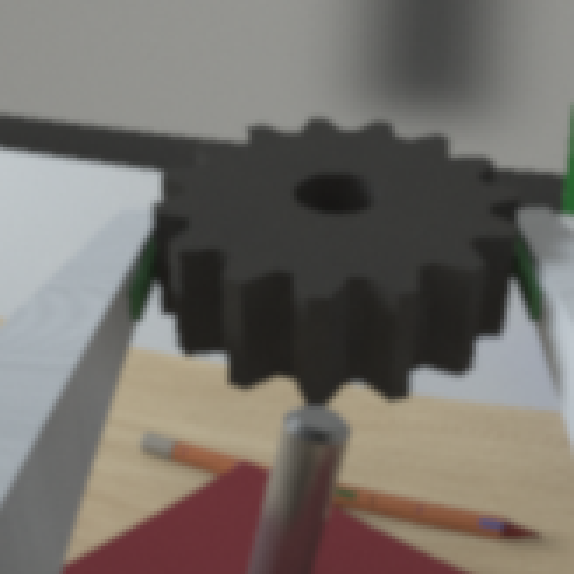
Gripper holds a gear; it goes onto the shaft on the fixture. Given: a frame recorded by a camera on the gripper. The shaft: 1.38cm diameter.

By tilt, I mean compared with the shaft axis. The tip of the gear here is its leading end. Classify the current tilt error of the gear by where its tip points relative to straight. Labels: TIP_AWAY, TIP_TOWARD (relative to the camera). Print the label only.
TIP_AWAY
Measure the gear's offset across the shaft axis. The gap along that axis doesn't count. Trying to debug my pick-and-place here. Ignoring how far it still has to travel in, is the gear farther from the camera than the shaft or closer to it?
Closer
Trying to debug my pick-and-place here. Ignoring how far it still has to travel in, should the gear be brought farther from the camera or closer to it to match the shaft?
Farther
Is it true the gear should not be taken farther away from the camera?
No
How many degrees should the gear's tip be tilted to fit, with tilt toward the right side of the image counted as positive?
-9°
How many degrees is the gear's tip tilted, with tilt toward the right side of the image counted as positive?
9°
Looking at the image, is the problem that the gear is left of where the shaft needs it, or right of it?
It's left of it.
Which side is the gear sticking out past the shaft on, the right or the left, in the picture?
left
